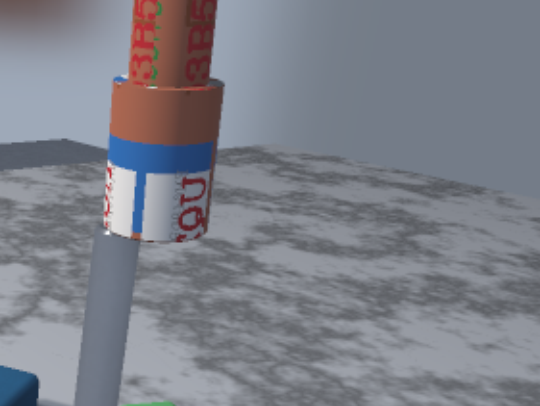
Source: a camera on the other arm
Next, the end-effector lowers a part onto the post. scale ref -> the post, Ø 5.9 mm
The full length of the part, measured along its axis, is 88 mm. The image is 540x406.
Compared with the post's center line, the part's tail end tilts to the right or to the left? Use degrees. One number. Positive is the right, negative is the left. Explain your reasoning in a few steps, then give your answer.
Lower end at (155, 227)
20 mm back along its center line: (169, 63)
If it were straight, that would be at (178, 63)
The difference has a component of 8.9 px to the left
At about 8.63 px/mm, that's 8.9 / 8.63 = 1.0 mm
Its tail end leans asin(1.0 / 20) = 3° that way, so its lower end points to the right
Answer: -3
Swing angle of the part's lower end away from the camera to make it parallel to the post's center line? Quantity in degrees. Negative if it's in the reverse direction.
-3
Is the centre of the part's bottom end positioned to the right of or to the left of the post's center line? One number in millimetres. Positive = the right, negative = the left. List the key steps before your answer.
Lower end at (155, 227), post at (118, 227)
Gap along the axis ≈ 0.6 mm
Pushed straight on, it lands at (154, 232)
Its miss has a component of 36.5 px to the right
Scale that way ≈ 7.98 px/mm
Offset = 36.5 / 7.98 = 4.6 mm
Answer: 4.6
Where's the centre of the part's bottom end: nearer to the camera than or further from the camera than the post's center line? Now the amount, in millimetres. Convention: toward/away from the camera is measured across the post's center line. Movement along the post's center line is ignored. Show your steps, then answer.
Lower end at (155, 227), post at (118, 227)
Gap along the axis ≈ 0.6 mm
Pushed straight on, it lands at (154, 232)
Its miss has a component of 0.8 px nearer to the camera
Scale that way ≈ 1.96 px/mm
Offset = 0.8 / 1.96 = 0.4 mm
Answer: nearer, 0.4 mm
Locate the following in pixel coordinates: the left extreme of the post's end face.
(98, 224)
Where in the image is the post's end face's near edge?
(117, 231)
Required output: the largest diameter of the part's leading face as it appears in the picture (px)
104 px
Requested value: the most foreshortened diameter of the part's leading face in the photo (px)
31 px
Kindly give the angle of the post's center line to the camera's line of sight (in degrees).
76 degrees
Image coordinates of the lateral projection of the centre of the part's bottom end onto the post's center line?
(119, 222)
